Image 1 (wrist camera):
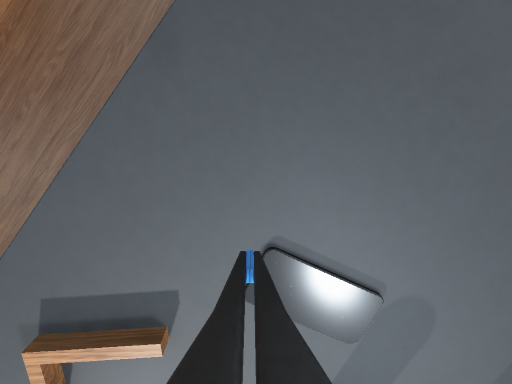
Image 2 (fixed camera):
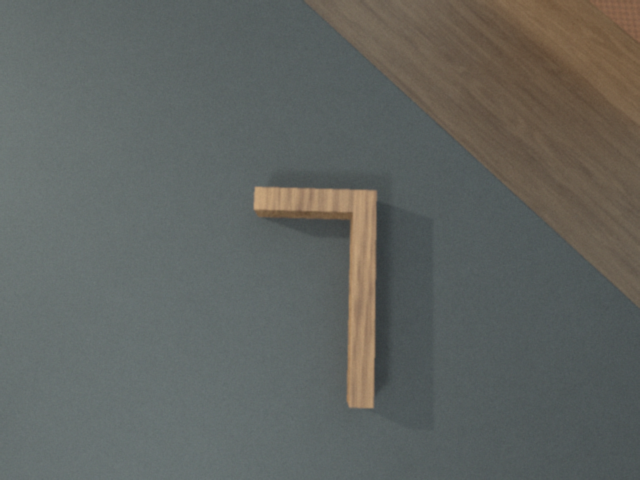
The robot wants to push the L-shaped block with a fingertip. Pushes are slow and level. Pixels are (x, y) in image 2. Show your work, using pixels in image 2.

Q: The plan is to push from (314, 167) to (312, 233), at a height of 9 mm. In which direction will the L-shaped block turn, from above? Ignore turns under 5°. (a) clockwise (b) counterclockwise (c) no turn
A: Center of mass: (343, 266)
Looking along the push, its line passes 24 mm right of the center of mass.
Pushing on the right turns it counterclockwise.
Answer: b
